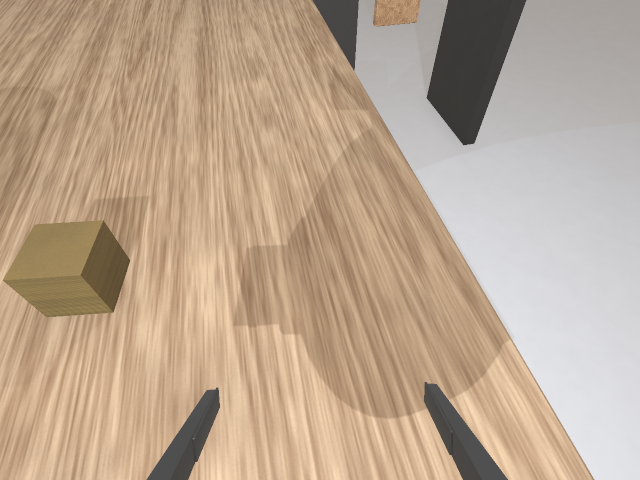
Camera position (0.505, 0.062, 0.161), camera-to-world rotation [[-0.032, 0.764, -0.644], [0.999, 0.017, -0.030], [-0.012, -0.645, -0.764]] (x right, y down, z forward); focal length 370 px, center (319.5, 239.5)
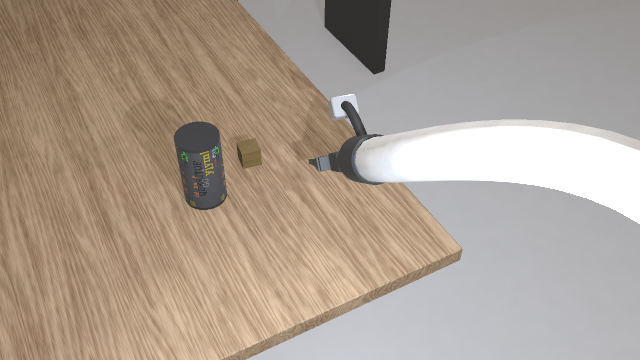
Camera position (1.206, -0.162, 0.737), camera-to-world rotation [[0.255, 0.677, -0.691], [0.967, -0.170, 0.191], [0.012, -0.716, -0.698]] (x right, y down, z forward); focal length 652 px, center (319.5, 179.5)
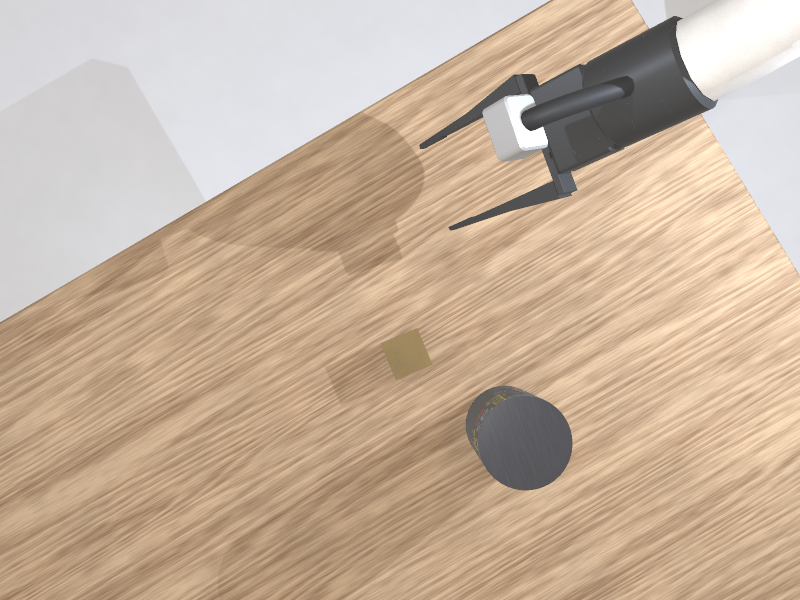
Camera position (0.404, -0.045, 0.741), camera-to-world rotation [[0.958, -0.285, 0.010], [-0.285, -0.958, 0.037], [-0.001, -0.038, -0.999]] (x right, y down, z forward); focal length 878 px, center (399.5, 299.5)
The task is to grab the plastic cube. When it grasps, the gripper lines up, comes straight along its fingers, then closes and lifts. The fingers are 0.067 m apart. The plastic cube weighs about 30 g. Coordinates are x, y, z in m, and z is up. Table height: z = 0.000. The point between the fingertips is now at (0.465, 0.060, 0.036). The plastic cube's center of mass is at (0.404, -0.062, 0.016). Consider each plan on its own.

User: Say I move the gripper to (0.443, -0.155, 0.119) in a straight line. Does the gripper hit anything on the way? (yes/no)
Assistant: yes

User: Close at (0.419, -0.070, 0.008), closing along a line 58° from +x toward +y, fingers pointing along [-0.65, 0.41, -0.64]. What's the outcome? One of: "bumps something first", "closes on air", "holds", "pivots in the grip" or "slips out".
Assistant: bumps something first

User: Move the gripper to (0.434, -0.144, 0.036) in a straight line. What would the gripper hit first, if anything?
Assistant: The can

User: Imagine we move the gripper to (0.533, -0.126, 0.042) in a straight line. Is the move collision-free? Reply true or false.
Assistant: true
